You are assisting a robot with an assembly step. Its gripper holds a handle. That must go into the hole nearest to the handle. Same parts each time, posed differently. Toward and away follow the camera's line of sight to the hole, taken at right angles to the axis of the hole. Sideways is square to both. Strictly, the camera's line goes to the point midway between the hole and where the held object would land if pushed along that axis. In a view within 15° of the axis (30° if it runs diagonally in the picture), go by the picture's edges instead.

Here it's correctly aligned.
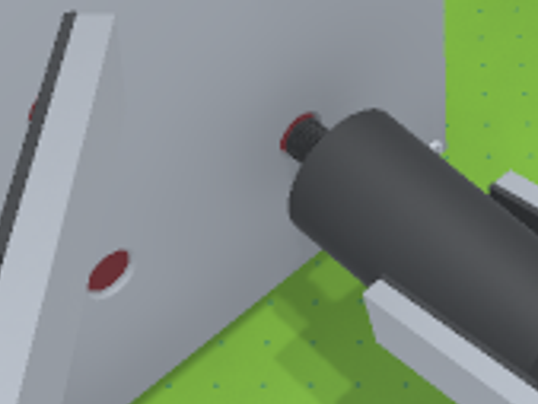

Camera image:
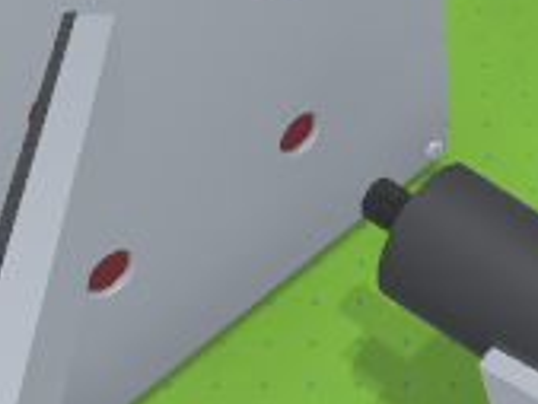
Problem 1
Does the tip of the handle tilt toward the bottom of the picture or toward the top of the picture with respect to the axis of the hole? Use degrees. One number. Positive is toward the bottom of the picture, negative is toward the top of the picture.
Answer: 6.0
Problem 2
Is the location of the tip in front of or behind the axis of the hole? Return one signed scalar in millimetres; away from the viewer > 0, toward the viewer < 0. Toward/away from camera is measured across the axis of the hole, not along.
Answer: 0.0
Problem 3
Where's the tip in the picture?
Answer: [374, 196]
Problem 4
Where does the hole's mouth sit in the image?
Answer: [300, 135]
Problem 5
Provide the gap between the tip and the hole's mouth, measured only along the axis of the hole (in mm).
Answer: 24.0 mm
